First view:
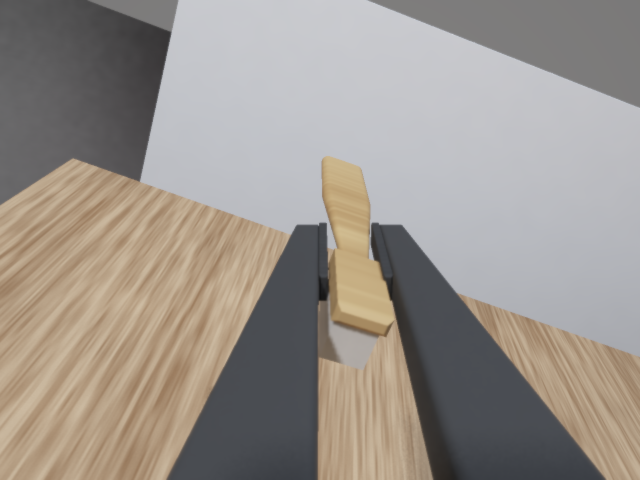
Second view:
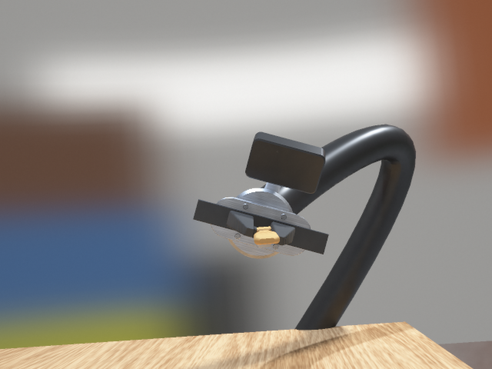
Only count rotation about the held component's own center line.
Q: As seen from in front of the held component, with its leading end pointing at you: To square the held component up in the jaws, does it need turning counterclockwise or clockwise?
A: Clockwise
